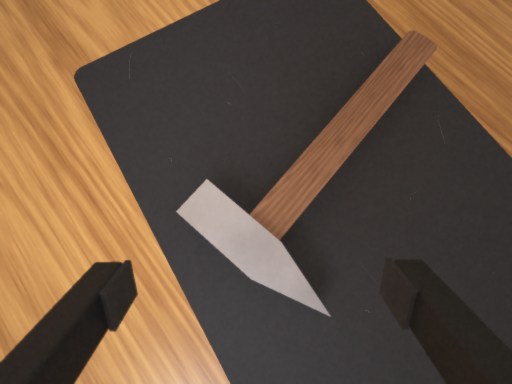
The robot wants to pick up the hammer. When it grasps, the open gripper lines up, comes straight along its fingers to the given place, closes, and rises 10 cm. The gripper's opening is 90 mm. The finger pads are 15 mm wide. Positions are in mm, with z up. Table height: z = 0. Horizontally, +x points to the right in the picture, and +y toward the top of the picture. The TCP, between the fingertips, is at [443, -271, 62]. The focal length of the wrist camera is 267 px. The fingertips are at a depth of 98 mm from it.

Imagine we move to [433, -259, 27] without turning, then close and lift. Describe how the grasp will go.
It slips out of the fingers as they lift.

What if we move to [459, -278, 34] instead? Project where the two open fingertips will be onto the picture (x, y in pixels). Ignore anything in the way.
[194, 290] and [390, 288]

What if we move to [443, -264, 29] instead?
[166, 258] and [349, 257]

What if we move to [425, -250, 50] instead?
[109, 226] and [319, 224]

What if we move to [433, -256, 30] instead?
[145, 243] and [327, 241]
